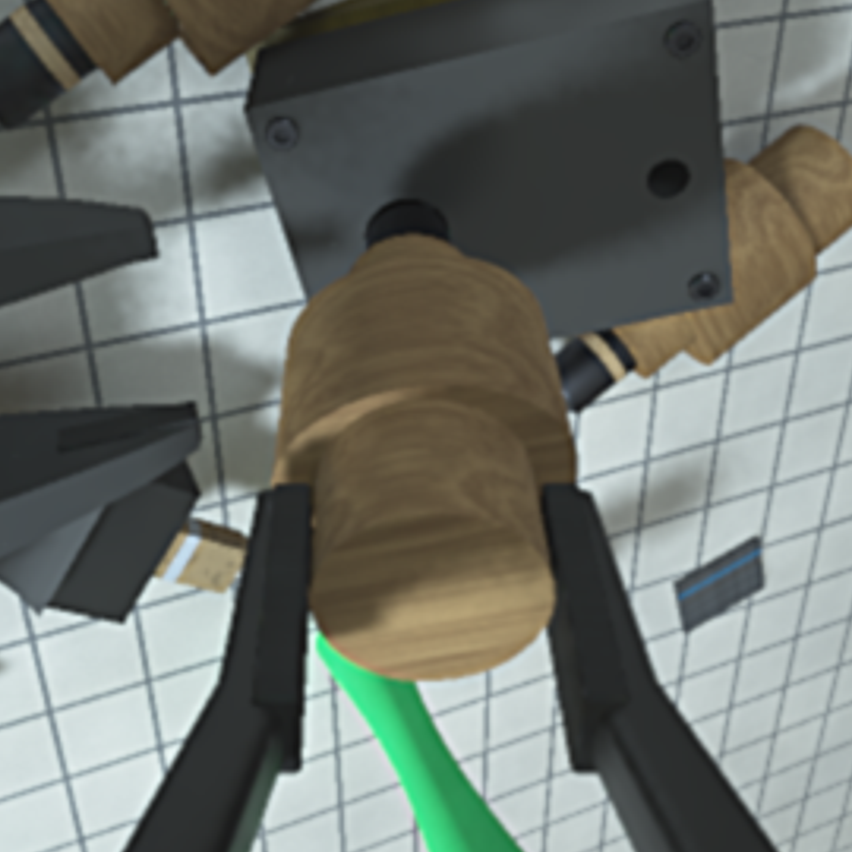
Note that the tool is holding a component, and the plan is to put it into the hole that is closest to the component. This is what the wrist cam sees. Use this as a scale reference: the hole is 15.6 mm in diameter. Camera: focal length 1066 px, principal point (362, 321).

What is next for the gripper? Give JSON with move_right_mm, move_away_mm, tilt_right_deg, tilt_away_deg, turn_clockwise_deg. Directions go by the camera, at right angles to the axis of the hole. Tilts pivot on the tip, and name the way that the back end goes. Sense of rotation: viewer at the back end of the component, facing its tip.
{"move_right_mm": 0.0, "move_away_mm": 0.1, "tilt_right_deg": 0, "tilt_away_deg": 0, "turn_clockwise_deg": 0}
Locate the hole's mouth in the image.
(407, 235)
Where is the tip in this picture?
(407, 240)
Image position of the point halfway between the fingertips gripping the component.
(424, 519)
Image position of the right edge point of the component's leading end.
(446, 237)
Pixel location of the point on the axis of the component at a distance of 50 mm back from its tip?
(418, 410)
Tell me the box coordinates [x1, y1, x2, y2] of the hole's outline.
[365, 198, 449, 271]
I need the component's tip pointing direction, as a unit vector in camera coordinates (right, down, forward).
[0.00, -0.55, 0.83]
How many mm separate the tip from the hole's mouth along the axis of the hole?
2 mm
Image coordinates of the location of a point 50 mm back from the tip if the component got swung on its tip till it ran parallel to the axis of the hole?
(420, 410)
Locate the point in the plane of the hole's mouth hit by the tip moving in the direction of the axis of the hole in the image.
(407, 235)
